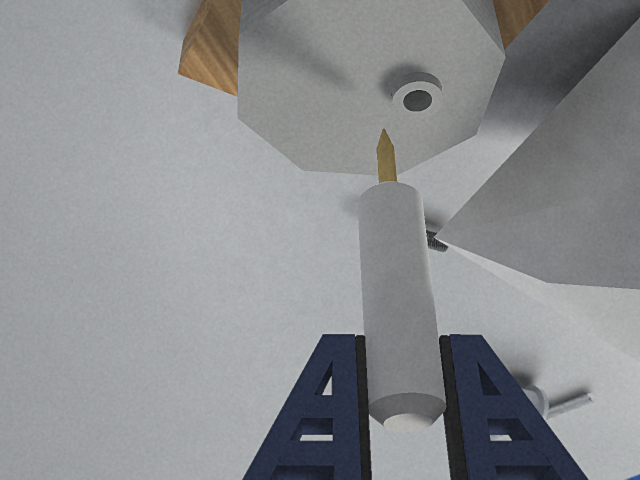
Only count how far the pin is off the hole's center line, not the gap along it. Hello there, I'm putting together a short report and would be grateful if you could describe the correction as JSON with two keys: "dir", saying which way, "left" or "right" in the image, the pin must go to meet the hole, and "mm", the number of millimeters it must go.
{"dir": "right", "mm": 6.4}
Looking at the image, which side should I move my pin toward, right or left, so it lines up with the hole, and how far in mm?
Right, 6.4 mm
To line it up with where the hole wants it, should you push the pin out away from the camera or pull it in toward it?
Pull in
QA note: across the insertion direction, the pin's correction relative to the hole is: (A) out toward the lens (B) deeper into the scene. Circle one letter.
A
